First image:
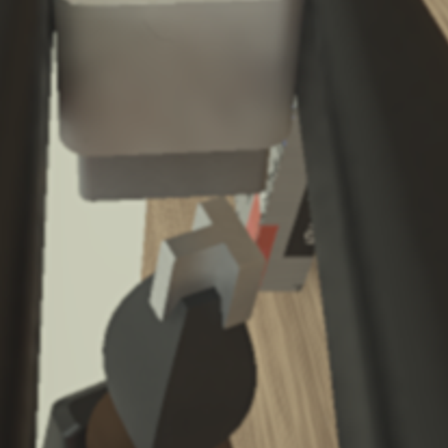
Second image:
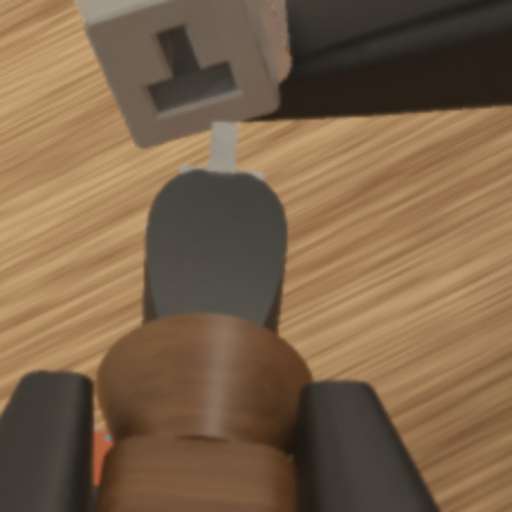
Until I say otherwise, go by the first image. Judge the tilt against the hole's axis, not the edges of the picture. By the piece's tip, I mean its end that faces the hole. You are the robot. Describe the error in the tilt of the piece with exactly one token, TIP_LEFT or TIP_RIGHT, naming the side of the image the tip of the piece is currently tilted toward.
TIP_RIGHT
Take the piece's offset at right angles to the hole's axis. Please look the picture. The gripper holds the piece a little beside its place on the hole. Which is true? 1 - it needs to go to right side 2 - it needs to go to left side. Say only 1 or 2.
2
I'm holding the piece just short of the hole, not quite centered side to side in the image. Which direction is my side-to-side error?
Rightward.
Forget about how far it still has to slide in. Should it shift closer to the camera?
No
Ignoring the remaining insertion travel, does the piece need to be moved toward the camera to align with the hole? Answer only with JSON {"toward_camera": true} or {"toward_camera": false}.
{"toward_camera": false}
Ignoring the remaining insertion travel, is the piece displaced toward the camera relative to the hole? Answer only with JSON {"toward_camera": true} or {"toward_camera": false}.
{"toward_camera": true}
